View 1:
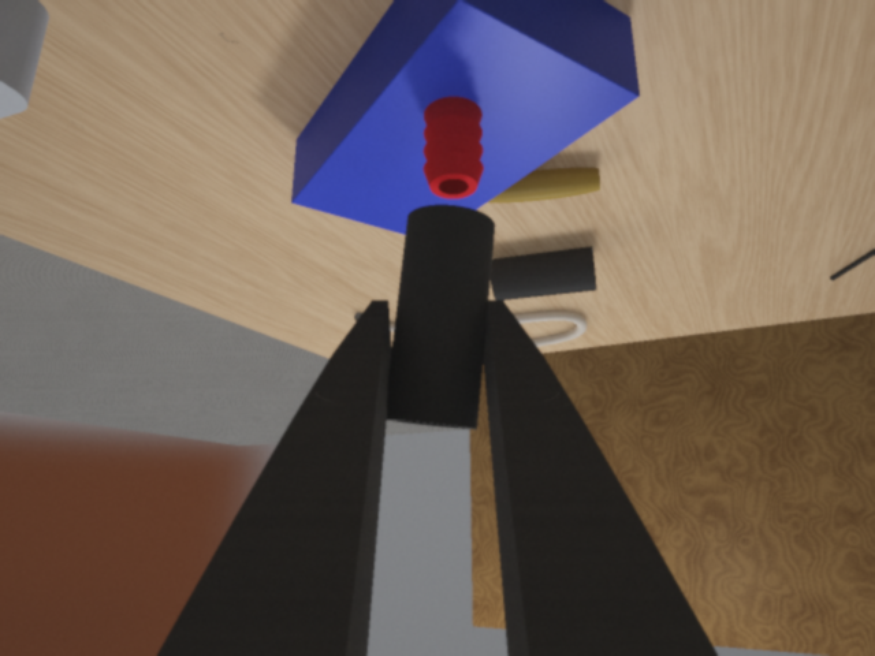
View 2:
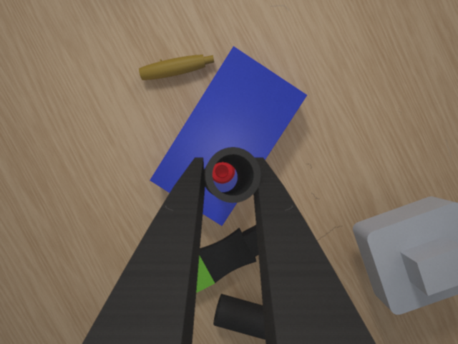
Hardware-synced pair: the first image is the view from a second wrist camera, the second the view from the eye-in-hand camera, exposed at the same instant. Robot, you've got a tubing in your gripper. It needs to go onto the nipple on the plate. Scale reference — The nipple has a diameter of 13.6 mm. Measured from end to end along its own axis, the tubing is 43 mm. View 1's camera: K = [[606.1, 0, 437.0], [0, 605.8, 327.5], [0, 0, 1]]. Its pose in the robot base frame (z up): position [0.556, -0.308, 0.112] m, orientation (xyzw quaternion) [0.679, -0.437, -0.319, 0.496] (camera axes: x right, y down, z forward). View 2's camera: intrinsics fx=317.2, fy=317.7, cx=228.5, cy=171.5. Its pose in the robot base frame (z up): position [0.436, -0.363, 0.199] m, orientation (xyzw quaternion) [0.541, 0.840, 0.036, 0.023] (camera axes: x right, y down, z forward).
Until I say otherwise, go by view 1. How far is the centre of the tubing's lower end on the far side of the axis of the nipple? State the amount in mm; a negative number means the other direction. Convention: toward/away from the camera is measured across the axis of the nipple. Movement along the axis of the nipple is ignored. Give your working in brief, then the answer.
Leading end at (451, 221), nipple at (453, 186)
Gap along the axis ≈ 9.6 mm
Pushed straight on, it lands at (451, 182)
Its miss has a component of 4.8 px closer to the camera
Scale that way ≈ 2.4 px/mm
Offset = 4.8 / 2.4 = 2.0 mm
So: -2.0
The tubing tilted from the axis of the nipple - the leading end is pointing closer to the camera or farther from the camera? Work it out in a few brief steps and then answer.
If it were straight, the tubing would be seen about 62° from end-on
It's seen about 69° from end-on
Its back end leans 69 - 62 = 7° farther from the camera, so its leading end points closer to the camera
So: closer
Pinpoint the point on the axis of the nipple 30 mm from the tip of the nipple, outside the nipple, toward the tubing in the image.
(454, 314)
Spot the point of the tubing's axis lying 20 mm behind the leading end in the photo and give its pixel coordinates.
(441, 312)
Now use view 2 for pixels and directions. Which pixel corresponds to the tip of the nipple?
(221, 171)
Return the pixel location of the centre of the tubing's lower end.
(222, 177)
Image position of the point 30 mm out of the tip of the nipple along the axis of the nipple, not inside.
(220, 177)
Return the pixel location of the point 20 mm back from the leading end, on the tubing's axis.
(226, 176)
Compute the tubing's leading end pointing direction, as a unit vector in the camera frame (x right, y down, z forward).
[-0.10, 0.03, 0.99]
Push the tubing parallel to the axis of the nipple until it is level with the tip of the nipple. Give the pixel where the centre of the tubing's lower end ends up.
(223, 175)
